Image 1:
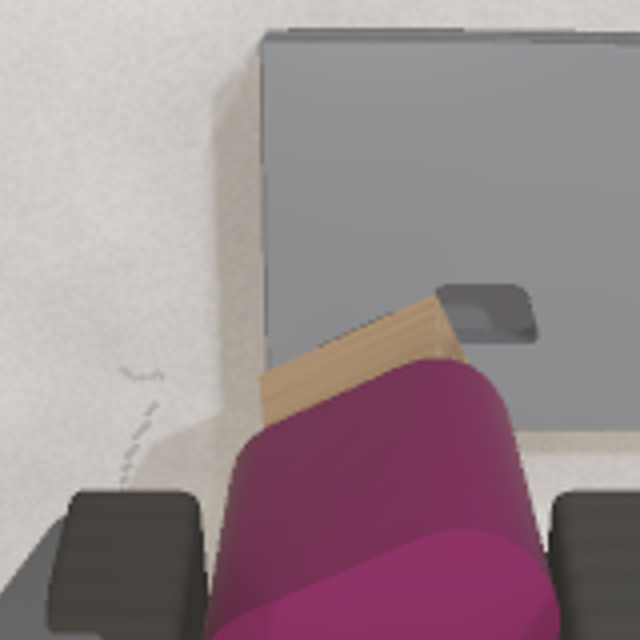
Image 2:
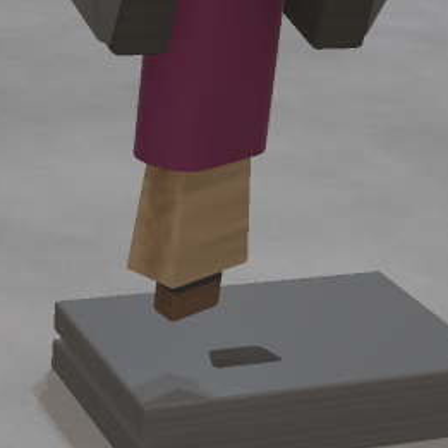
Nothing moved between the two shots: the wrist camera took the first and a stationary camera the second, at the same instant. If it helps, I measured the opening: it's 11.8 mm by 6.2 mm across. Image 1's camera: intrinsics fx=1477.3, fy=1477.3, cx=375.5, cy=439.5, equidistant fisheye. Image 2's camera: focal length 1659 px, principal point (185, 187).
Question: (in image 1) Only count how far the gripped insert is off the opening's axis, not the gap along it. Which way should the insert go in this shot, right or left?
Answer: It should go right.

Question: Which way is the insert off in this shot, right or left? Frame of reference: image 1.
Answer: It's off to the left.

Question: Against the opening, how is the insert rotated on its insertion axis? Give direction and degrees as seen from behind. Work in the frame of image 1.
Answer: Anticlockwise 26°
